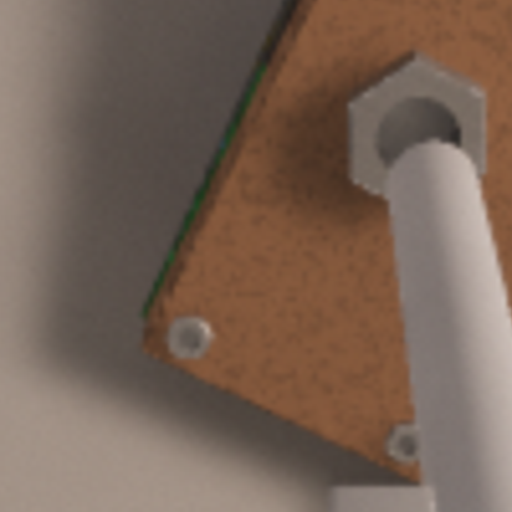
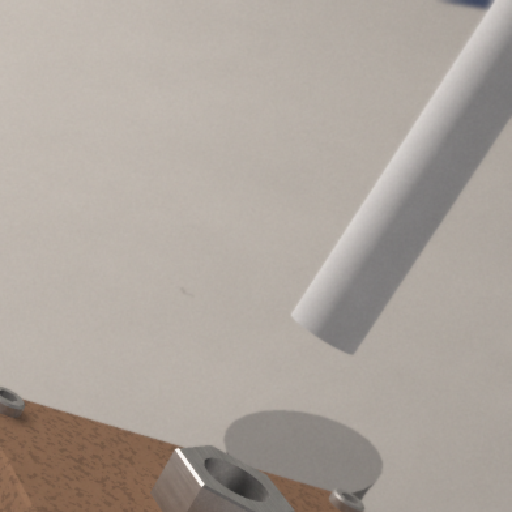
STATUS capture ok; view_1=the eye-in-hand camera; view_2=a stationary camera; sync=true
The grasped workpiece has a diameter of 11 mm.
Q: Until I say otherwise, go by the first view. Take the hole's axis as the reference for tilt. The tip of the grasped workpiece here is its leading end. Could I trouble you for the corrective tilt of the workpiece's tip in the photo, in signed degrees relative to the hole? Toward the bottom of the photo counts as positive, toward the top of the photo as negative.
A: +6°
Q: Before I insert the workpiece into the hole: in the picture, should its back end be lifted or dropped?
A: Lifted
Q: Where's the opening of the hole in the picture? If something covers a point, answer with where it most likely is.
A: (418, 139)
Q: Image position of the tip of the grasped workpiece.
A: (432, 185)
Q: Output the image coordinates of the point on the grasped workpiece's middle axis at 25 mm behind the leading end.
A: (445, 259)
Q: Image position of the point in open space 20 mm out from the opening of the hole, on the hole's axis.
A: (428, 173)
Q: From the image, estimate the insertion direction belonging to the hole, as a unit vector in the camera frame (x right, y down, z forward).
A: [0.01, -0.46, 0.89]
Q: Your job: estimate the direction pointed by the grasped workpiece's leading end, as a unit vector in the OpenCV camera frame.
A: [0.02, -0.54, 0.84]
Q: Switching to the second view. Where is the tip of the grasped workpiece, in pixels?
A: (322, 334)
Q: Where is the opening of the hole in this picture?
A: (236, 479)
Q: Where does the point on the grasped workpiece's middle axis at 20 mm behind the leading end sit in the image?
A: (397, 220)
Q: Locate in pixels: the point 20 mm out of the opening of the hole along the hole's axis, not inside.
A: (301, 370)
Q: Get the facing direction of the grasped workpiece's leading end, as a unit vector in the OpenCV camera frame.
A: [-0.51, 0.83, 0.21]
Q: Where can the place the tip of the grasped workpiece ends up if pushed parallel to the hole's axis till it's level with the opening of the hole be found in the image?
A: (236, 479)
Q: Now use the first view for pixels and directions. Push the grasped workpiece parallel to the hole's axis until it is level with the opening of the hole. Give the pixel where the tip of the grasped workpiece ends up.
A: (418, 140)
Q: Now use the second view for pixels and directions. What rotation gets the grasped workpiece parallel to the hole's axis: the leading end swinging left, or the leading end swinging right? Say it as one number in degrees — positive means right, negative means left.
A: 3
